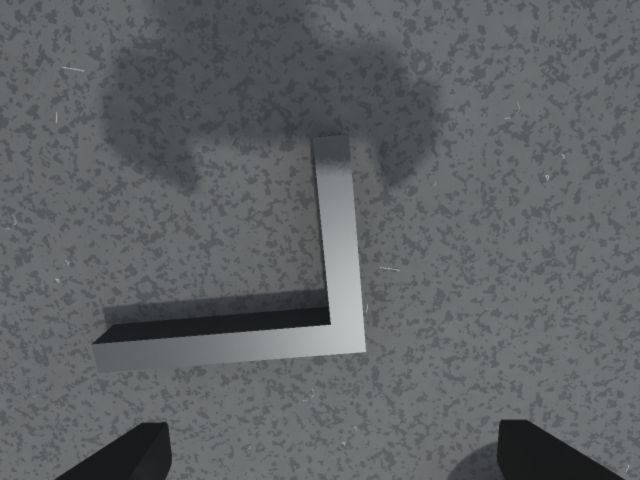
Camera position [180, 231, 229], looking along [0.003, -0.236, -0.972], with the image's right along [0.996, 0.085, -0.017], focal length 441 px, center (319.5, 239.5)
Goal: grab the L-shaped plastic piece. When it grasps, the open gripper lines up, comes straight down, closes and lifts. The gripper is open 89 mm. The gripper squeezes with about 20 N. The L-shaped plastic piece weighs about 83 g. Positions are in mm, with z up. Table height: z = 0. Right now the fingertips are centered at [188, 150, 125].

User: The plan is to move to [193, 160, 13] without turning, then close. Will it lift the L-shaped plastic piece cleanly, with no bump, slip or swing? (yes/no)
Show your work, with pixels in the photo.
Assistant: Open fingertips: [255, 278] and [428, 276]
Their height above the table: 13 mm
Way in: clear.
The fingers overlap it by 11 mm from their tips.
Width at the pads: 17 mm
Once gripped, the pads press on it head-on.
Weight: about 83 g
Center of mass: [273, 296], 39 mm horizontally from the middle of where it's gripped
The pads can hold that.
Answer: yes
